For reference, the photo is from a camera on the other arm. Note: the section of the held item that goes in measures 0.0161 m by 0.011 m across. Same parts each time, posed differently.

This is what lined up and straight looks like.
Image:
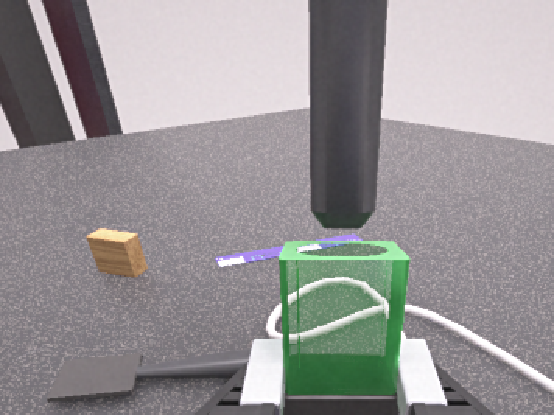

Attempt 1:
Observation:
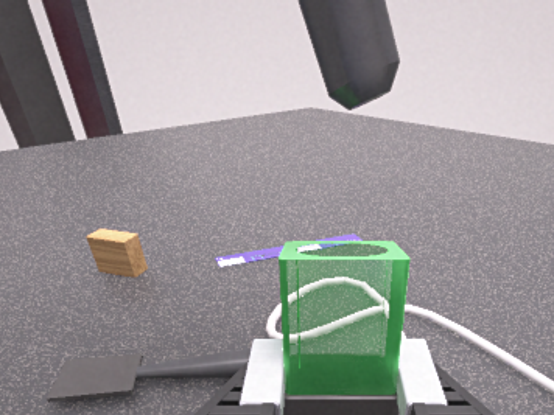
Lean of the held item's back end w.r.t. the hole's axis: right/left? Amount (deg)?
Left, 22°

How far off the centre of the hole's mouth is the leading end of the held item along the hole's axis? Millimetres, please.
31.7 mm

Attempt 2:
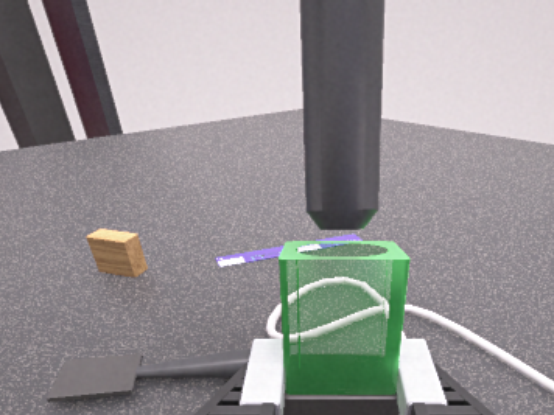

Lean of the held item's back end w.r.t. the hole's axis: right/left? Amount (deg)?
Left, 2°

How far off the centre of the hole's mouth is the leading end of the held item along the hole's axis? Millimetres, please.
6.4 mm

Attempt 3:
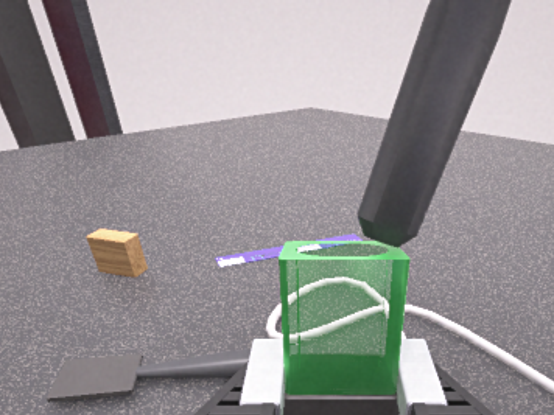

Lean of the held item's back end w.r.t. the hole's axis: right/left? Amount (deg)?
Right, 18°

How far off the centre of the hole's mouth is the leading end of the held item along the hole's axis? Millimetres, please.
2.1 mm

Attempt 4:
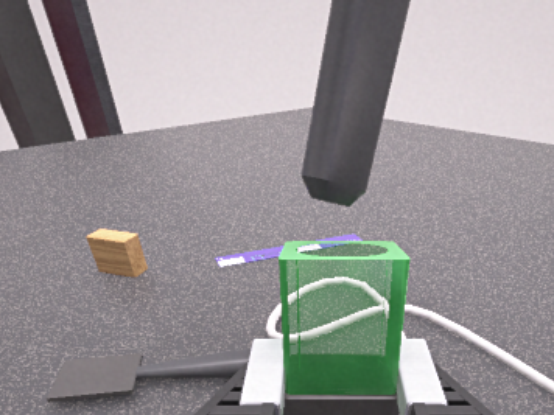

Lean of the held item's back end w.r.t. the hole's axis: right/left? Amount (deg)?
Right, 12°

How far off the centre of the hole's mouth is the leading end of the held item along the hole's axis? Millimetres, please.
11.5 mm

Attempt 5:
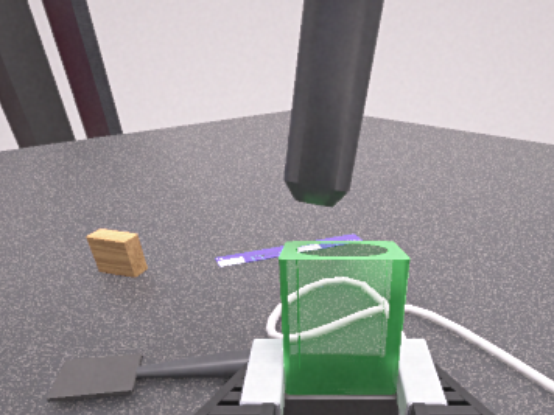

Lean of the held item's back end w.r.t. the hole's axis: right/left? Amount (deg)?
Right, 9°

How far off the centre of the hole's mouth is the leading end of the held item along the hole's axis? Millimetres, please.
11.0 mm

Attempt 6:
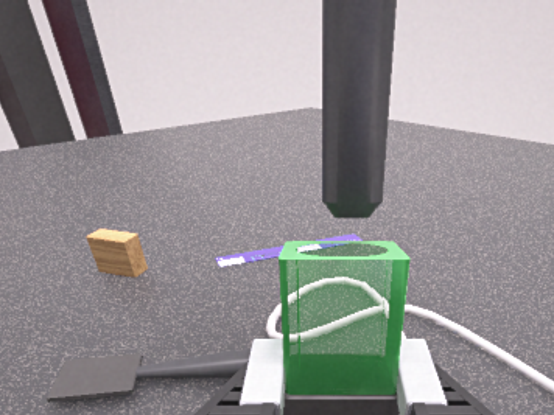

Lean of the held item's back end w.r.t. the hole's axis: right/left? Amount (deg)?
0°

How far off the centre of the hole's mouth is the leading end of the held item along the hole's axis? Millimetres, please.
7.0 mm

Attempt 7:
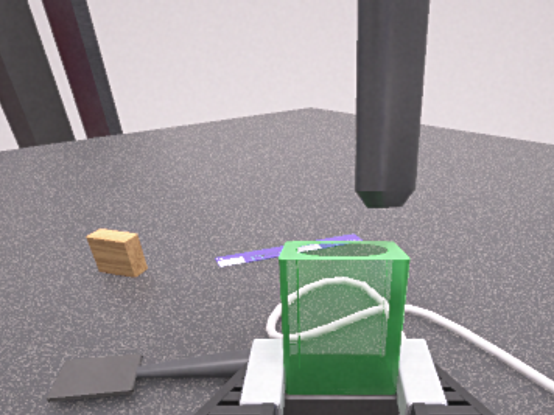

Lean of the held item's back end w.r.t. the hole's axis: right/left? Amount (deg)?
Left, 2°

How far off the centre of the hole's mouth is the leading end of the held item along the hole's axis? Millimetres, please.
9.7 mm
